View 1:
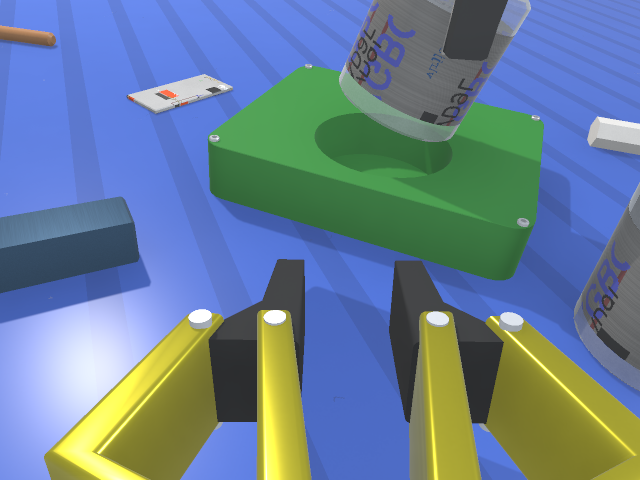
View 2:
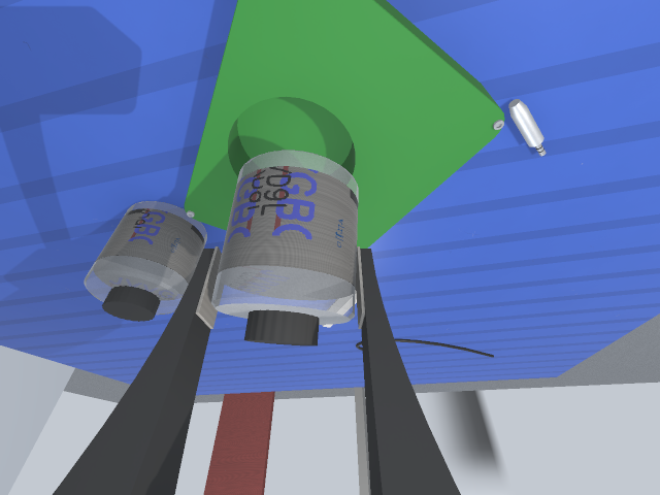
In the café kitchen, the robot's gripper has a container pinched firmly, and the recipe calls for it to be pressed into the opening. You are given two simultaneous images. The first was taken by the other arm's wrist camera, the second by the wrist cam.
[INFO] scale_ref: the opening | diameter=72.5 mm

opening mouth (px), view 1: (383, 142)
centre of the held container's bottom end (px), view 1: (395, 107)
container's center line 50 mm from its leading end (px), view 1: (445, 13)
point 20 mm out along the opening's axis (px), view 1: (389, 105)
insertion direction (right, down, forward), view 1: [-0.10, 0.80, 0.59]
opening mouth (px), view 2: (292, 162)
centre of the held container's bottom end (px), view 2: (299, 188)
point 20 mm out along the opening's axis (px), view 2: (289, 184)
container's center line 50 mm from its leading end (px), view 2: (289, 275)
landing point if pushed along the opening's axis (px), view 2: (301, 169)
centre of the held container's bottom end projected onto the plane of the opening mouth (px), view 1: (389, 137)
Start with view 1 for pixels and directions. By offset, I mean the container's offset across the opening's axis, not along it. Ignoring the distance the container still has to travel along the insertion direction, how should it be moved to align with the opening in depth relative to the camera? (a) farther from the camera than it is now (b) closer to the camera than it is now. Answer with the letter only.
b
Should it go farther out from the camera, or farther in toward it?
Farther in toward the camera, 6.2 mm.
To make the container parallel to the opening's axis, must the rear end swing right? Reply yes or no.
no
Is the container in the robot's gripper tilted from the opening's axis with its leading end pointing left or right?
left
